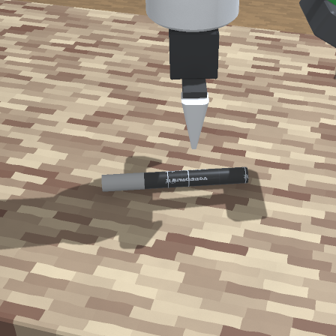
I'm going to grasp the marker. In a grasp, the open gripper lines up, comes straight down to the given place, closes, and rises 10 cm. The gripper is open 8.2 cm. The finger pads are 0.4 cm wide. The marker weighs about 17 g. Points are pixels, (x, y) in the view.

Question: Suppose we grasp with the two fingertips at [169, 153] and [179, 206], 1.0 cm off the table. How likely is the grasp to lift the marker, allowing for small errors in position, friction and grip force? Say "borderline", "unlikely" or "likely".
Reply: borderline
